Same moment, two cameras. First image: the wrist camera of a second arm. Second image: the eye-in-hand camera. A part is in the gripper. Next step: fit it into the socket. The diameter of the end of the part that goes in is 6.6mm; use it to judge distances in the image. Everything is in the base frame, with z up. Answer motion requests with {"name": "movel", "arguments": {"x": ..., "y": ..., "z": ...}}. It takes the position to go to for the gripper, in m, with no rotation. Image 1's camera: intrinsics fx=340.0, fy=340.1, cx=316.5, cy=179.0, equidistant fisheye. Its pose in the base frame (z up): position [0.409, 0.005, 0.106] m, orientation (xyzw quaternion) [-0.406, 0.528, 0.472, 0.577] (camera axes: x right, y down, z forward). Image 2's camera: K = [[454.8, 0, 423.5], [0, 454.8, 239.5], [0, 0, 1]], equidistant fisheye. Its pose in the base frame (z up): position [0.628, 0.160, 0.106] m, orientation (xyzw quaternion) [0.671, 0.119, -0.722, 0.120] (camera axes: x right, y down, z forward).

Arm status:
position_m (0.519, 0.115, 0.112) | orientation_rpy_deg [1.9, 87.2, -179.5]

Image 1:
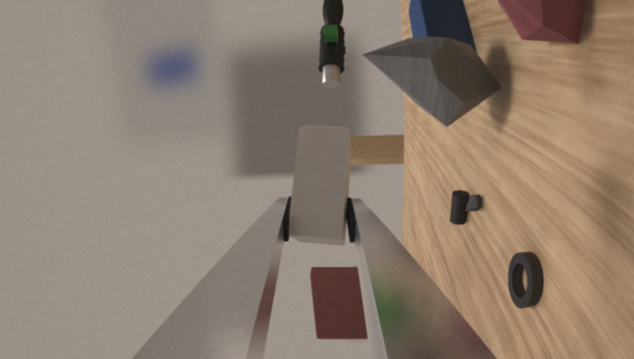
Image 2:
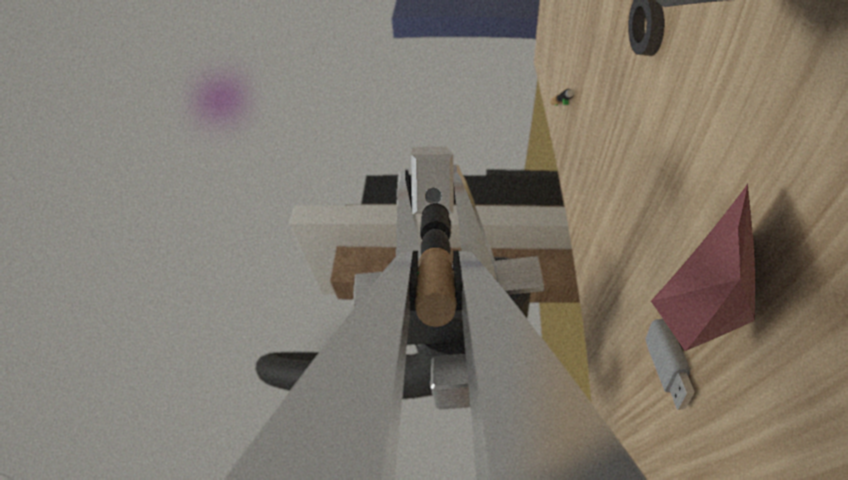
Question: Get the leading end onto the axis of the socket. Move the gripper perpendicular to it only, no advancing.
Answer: {"name": "movel", "arguments": {"x": 0.519, "y": 0.117, "z": 0.112}}
